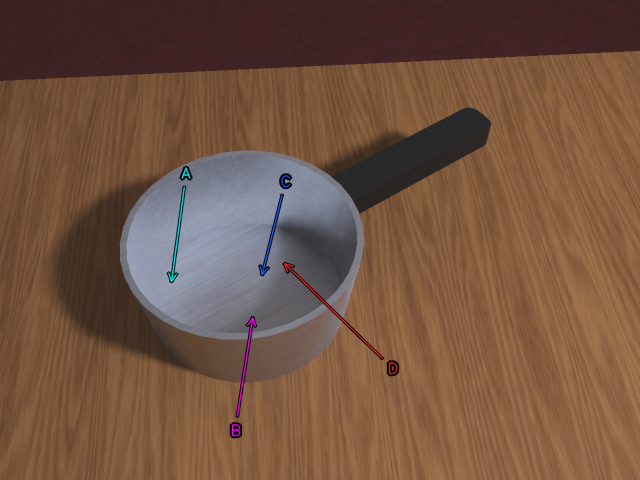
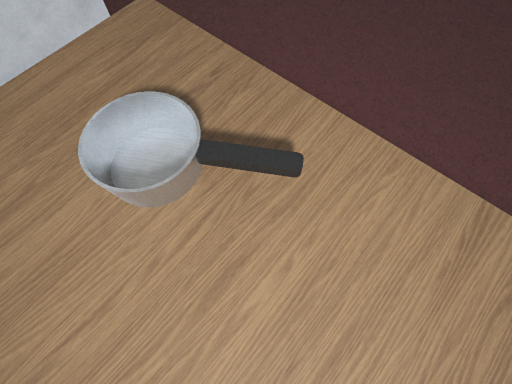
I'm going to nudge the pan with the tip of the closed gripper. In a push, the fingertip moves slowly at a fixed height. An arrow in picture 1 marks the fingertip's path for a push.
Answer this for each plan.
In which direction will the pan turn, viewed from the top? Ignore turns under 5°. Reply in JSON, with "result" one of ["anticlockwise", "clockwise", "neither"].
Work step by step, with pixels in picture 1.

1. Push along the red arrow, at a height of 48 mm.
Center of mass: [258, 268]
Path: [382, 358] to [284, 263]
Looking along the push, its line passes 1 mm right of the center of mass.
That leaves almost no lever to turn it.
Answer: {"result": "neither"}
